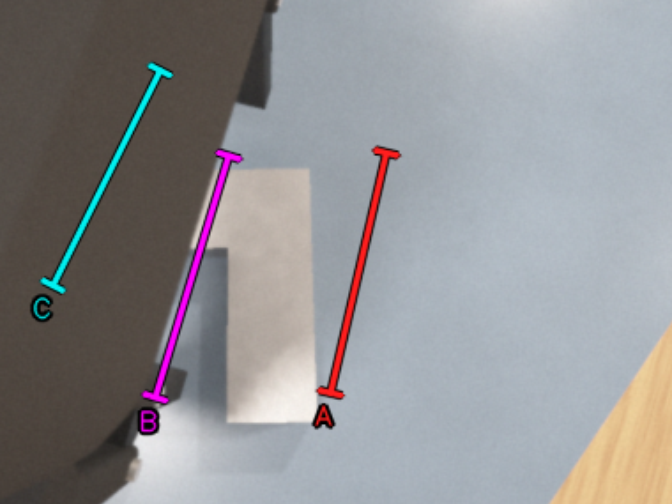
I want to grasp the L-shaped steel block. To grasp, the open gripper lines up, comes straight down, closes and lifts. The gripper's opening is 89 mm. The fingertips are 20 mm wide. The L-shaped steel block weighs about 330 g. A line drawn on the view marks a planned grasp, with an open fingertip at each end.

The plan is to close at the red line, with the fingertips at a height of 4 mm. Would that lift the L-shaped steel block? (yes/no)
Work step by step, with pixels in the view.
Open fingertips: (330, 392) and (386, 152)
Way in: a finger hits the L-shaped steel block at (303, 385).
Answer: no
